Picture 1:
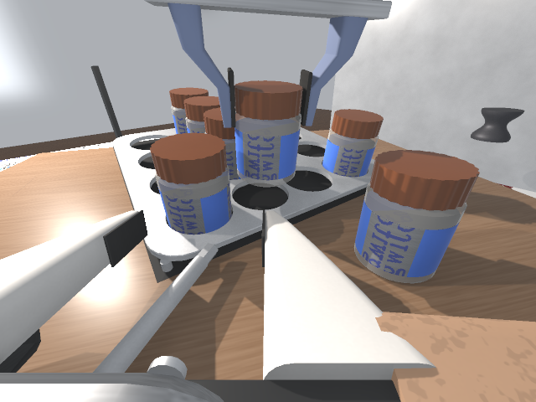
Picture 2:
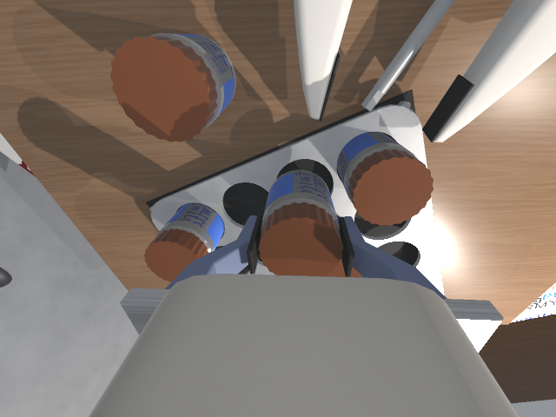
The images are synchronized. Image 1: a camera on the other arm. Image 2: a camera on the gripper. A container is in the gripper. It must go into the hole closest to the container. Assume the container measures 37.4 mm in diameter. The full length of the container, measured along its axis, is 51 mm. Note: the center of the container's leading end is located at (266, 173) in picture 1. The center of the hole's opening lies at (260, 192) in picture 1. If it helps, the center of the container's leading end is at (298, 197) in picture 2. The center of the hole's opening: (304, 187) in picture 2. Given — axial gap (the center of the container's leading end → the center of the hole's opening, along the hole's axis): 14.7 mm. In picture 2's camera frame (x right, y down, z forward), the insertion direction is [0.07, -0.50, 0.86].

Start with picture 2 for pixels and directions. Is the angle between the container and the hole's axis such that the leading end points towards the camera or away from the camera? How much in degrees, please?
0°
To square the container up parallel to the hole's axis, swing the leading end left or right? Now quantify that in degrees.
Right, 1°
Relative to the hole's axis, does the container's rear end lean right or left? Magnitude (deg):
Right, 1°
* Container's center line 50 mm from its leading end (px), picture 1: (268, 88)
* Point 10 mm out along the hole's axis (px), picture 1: (260, 180)
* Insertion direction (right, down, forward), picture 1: [-0.04, 0.80, 0.60]
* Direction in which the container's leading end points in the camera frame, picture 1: [-0.02, 0.80, 0.61]
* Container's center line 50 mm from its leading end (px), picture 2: (300, 251)
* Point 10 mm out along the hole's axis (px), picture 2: (304, 193)
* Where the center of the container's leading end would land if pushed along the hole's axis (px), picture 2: (299, 187)
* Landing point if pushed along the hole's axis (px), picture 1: (265, 192)
